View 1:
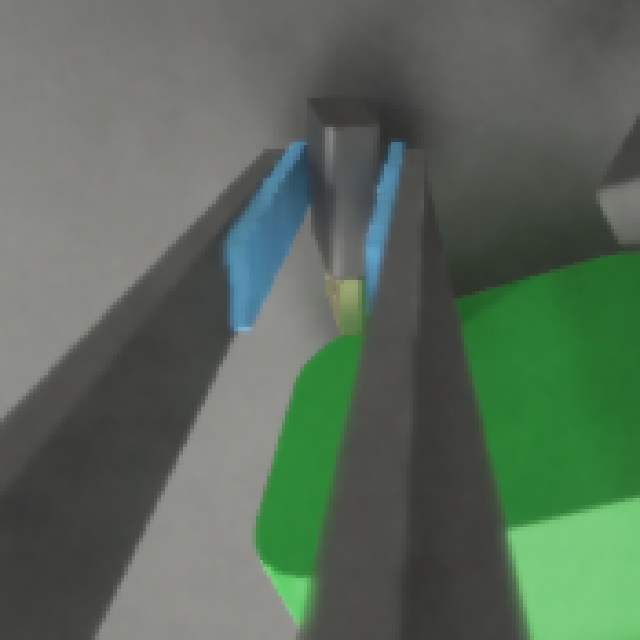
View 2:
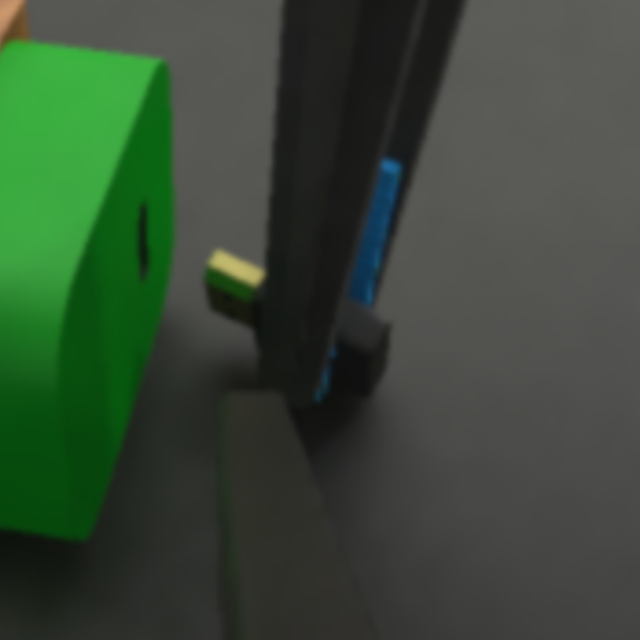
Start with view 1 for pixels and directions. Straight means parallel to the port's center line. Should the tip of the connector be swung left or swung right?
It should be swung right.
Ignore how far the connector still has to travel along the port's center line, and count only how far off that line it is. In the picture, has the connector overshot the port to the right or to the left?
It has overshot to the left.
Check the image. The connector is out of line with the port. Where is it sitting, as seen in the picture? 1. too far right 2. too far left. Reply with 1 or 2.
2
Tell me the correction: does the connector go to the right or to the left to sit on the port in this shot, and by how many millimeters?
To the right, 3.4 millimeters
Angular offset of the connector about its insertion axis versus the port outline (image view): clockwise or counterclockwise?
counterclockwise
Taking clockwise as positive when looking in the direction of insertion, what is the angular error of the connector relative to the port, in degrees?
-16.7°
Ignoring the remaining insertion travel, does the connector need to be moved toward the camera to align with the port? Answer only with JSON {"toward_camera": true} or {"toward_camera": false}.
{"toward_camera": true}
